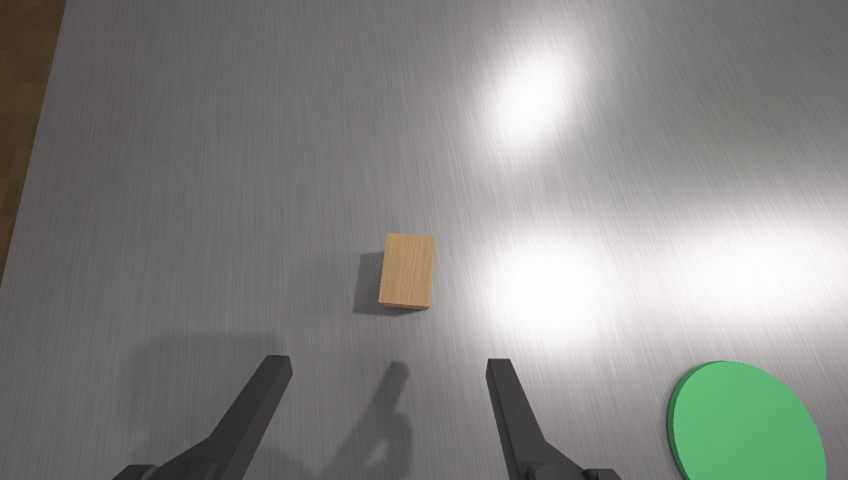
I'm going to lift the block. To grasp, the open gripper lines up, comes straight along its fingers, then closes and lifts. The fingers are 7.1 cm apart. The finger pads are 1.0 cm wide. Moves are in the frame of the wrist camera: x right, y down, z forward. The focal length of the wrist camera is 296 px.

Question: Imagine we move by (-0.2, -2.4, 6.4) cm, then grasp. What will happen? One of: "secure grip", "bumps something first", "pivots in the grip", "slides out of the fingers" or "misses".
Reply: secure grip

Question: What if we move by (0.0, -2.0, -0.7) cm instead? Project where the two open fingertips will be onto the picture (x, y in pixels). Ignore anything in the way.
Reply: (281, 315) and (491, 319)

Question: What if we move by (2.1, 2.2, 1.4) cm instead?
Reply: (358, 404) and (530, 406)

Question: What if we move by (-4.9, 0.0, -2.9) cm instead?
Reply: (56, 412) and (326, 415)

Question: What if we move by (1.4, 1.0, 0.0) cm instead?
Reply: (329, 392) and (524, 394)

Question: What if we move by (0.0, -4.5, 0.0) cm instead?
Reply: (291, 241) and (486, 245)

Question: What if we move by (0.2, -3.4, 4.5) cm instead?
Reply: (335, 262) and (472, 265)

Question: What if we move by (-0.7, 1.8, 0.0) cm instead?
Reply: (273, 413) and (468, 416)

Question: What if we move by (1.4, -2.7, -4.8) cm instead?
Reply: (256, 333) and (605, 338)
